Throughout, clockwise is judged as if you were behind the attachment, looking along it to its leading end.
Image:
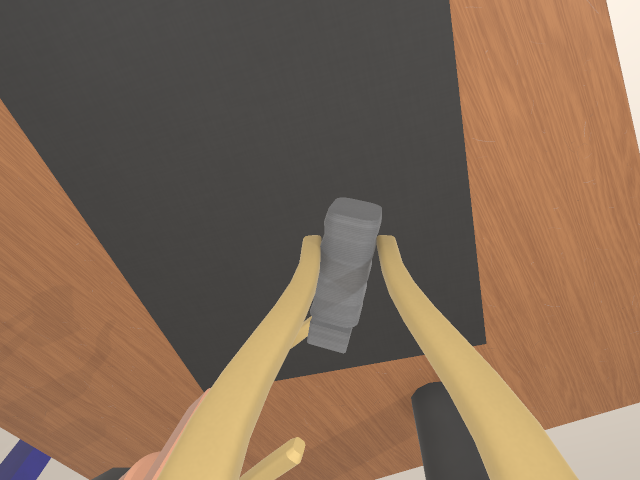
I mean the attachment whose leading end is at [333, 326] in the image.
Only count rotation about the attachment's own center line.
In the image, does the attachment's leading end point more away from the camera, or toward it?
Away
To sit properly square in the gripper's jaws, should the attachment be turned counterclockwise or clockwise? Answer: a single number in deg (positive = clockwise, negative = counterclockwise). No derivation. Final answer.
-12
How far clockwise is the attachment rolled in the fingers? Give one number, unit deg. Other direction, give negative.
12
